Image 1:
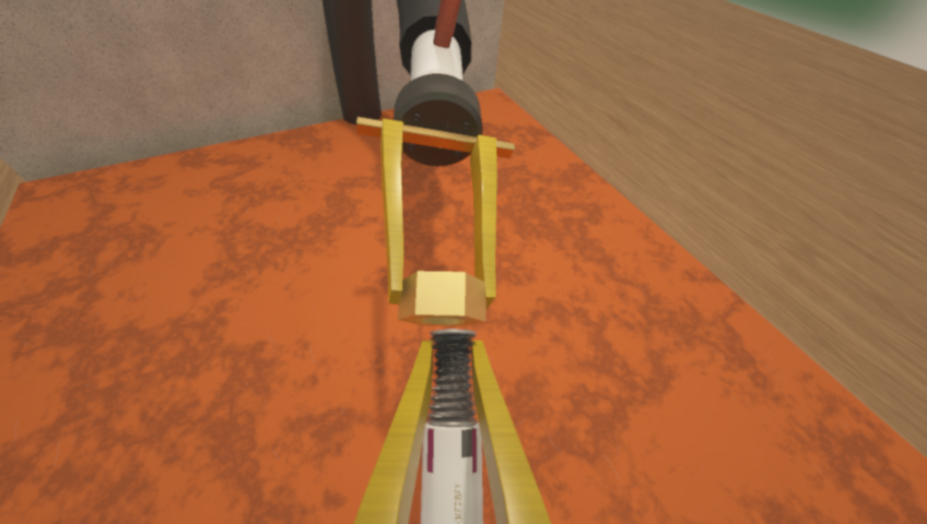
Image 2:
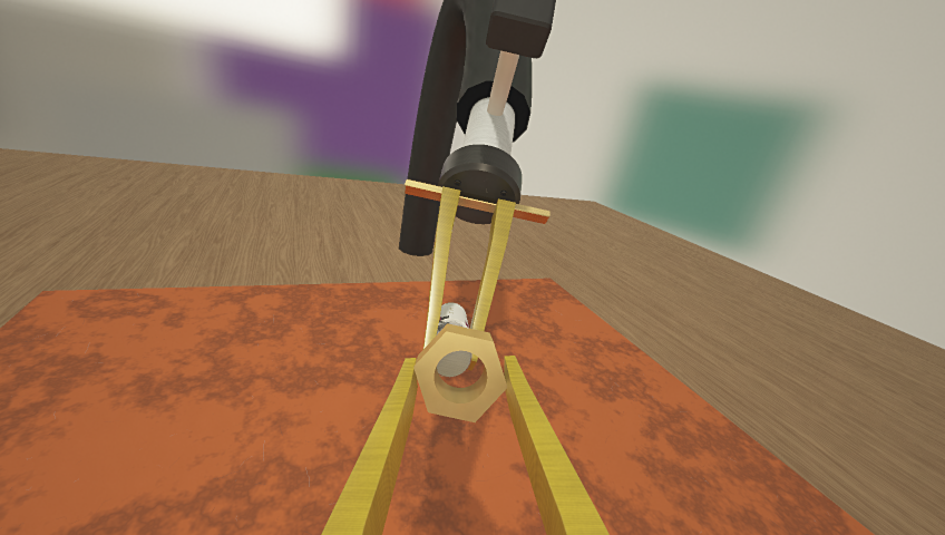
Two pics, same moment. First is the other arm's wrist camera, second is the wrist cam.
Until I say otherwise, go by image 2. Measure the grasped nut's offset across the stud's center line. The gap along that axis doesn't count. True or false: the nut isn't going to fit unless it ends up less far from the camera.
True
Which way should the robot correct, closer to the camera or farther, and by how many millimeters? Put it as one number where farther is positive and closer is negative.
-2.8 mm
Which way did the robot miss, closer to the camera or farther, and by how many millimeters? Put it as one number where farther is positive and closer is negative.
+2.8 mm
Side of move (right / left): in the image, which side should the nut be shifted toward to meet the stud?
Left
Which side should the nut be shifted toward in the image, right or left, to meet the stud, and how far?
Left, 5.2 mm
